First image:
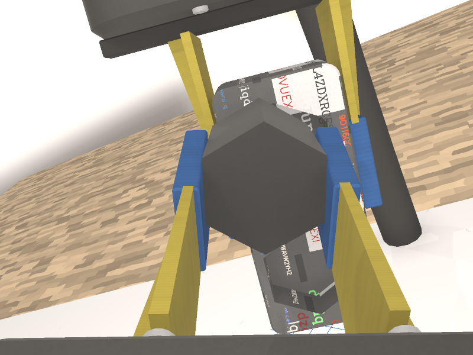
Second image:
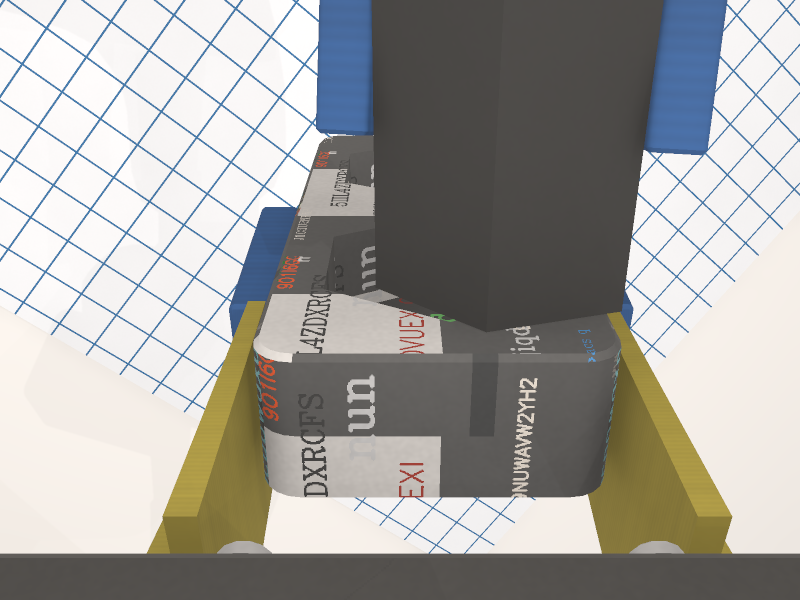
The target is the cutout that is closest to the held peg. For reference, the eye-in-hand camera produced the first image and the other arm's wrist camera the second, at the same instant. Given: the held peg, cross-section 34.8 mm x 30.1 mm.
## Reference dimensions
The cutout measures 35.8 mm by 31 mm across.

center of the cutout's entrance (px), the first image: [285, 155]
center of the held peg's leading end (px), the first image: [259, 150]
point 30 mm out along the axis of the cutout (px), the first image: [294, 184]
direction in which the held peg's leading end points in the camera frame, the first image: [0.02, -0.30, 0.95]
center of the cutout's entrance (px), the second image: [443, 260]
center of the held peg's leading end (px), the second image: [502, 271]
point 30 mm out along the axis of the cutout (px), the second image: [448, 30]
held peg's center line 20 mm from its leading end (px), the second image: [511, 120]
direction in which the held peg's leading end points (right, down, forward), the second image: [0.00, 0.90, 0.44]
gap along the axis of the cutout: 0.2 mm
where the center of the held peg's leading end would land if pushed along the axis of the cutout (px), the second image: [502, 272]
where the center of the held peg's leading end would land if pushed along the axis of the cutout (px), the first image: [259, 150]
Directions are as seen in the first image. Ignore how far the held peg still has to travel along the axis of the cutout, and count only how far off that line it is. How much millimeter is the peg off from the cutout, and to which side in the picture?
7.7 mm to the left
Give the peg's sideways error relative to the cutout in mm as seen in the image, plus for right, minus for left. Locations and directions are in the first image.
-7.7 mm
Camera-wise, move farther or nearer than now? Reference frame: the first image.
Farther
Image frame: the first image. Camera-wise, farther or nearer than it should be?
Nearer
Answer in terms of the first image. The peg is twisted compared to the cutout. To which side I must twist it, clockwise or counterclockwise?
Counterclockwise
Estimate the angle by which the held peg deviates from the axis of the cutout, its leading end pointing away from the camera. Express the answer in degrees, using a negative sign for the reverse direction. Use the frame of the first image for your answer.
0
